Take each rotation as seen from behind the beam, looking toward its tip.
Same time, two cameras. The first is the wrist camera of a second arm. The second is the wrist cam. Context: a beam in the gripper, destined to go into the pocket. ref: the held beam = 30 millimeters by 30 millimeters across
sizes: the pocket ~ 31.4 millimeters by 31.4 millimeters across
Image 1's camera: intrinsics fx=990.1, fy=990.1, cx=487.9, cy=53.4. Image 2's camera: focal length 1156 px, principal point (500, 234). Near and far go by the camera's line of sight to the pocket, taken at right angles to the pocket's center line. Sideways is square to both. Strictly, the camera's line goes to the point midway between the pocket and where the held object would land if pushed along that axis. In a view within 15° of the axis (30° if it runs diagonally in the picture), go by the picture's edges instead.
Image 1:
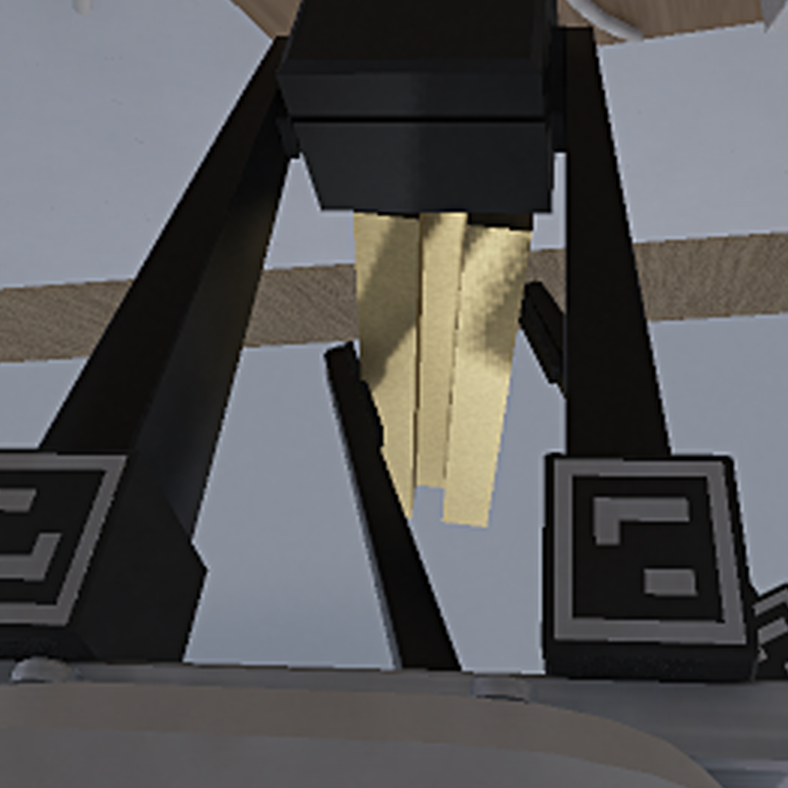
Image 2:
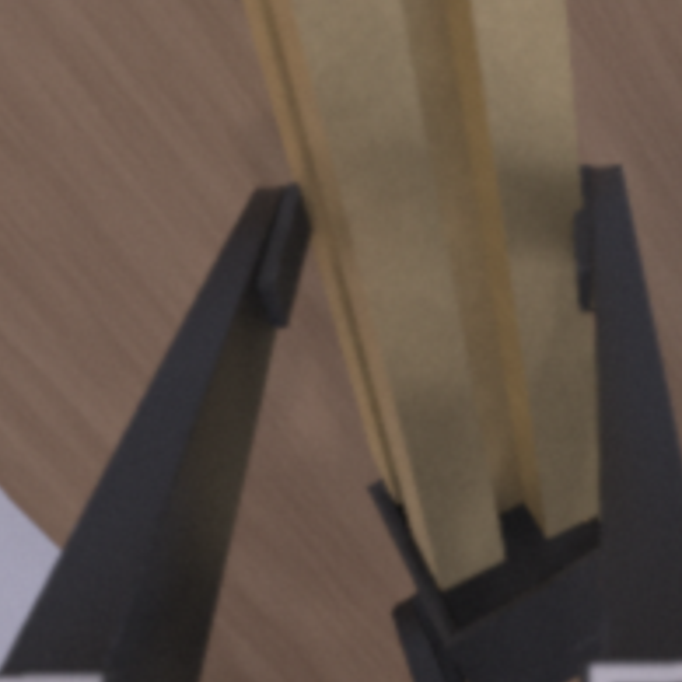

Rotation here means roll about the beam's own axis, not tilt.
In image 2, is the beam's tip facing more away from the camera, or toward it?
away

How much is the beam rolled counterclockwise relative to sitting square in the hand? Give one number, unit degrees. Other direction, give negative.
28
